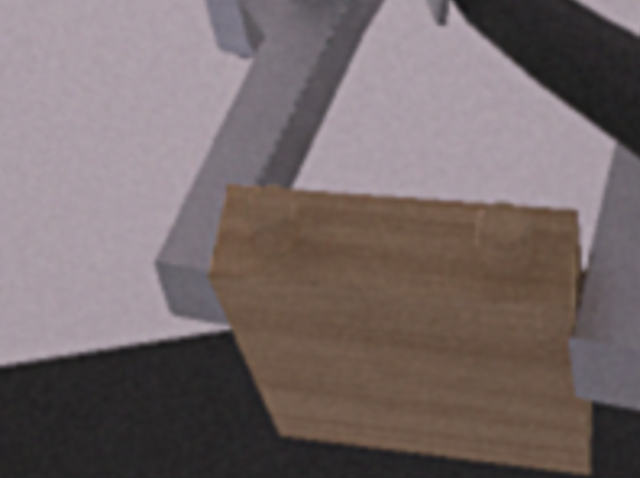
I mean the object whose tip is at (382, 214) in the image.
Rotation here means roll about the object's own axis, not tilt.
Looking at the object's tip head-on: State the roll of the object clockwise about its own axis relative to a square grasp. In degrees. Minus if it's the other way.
-7

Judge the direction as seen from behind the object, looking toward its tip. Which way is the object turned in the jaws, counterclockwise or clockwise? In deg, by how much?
clockwise, 7°

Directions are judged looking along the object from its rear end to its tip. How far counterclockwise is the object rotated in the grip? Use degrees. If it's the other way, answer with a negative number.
-7
